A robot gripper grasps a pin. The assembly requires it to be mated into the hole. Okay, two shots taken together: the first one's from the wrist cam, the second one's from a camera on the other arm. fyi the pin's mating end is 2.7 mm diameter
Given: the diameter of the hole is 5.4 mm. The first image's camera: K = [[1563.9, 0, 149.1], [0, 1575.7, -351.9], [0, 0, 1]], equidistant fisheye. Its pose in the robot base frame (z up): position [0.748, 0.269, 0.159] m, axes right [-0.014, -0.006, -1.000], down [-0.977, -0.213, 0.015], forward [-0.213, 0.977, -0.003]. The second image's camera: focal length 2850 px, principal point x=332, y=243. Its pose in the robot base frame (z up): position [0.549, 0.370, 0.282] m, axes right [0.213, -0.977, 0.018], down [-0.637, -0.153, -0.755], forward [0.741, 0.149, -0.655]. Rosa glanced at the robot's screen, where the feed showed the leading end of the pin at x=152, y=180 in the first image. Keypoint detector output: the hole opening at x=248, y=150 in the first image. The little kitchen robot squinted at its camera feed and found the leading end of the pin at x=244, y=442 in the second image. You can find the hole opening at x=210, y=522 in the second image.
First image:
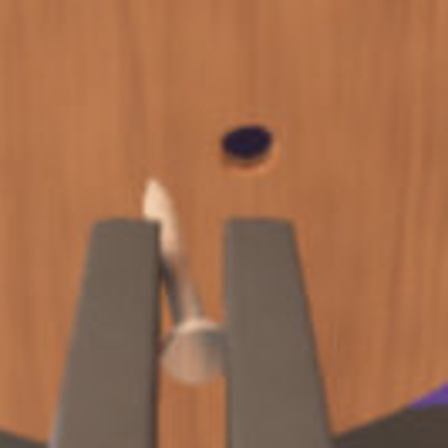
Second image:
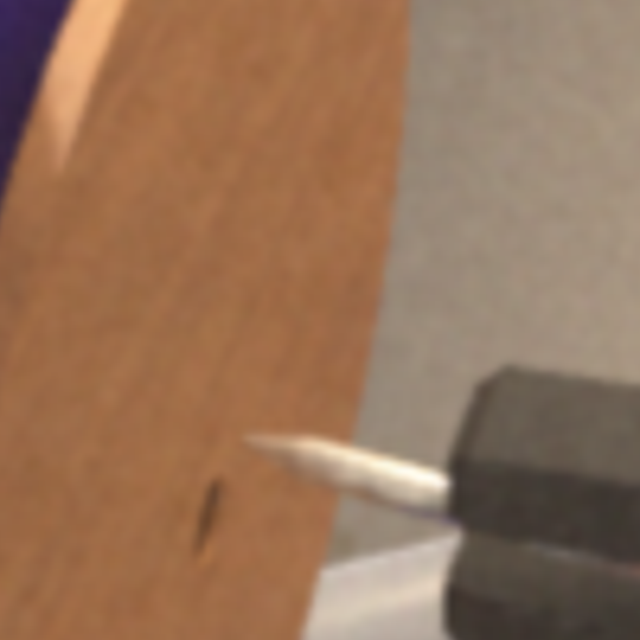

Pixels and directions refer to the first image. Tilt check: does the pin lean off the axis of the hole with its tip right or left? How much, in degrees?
8 degrees left
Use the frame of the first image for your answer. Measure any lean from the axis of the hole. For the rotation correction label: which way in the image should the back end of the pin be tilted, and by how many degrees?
Left, 8°
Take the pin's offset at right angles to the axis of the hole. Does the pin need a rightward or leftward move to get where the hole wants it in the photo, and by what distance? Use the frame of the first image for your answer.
Rightward, 9 mm
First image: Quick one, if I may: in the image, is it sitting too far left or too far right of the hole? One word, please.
left
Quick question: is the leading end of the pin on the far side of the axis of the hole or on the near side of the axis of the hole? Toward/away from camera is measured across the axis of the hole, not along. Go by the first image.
far side
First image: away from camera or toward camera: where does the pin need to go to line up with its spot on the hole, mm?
toward camera, 1 mm
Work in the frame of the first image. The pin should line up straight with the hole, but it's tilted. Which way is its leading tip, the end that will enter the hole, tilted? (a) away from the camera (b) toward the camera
a
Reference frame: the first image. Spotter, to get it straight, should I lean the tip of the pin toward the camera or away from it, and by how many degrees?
Toward the camera, 2°
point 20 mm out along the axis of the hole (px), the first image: x=262, y=280
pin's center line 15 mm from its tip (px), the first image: x=176, y=272
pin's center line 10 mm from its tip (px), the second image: x=403, y=488
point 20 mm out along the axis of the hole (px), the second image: x=517, y=594
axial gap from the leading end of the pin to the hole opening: 3 mm
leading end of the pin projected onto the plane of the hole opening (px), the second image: x=201, y=432
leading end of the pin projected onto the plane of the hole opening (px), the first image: x=152, y=164
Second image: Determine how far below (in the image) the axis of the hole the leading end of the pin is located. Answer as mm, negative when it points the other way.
-5
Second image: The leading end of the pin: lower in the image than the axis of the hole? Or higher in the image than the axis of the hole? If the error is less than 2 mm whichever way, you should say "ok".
higher
